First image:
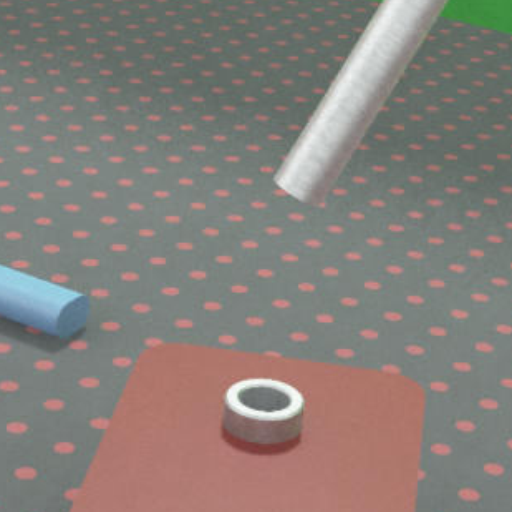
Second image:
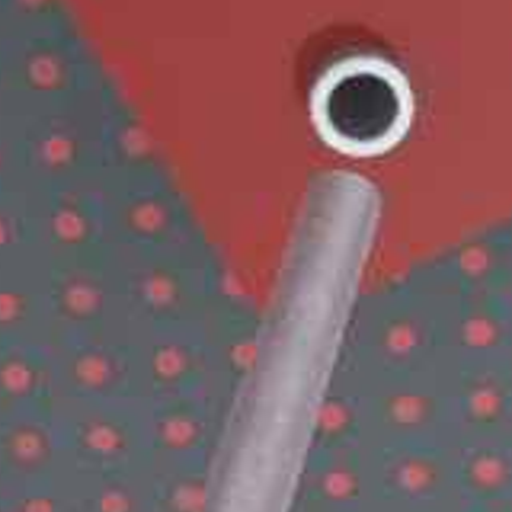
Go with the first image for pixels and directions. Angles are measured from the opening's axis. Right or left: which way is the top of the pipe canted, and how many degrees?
Right, 26 degrees

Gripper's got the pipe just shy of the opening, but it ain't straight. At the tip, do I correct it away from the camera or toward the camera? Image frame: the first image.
Away

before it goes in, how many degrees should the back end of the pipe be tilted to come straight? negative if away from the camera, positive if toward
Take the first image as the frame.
+13°

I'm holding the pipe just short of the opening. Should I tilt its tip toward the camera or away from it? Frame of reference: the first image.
Away from the camera.

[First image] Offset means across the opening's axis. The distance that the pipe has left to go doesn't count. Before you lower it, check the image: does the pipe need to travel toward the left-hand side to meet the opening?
Yes

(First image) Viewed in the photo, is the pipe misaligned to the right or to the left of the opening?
Right

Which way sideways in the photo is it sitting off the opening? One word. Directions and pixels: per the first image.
right

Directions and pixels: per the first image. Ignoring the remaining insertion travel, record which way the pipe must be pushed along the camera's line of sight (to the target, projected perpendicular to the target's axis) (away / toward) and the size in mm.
Away, 3 mm
